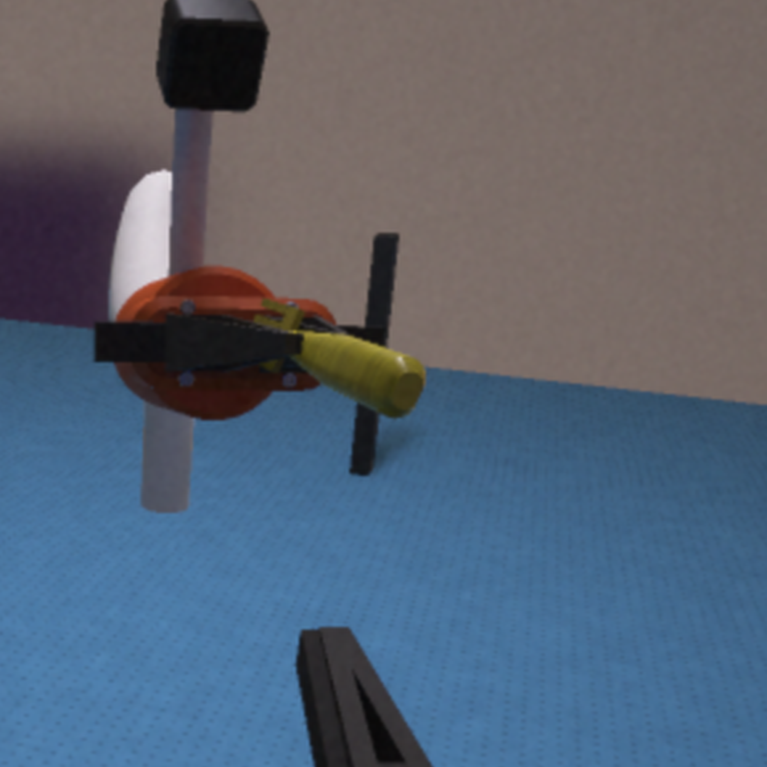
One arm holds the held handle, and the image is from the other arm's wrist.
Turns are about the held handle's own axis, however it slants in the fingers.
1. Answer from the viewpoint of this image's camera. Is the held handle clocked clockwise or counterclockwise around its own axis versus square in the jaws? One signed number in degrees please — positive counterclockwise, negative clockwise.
-21
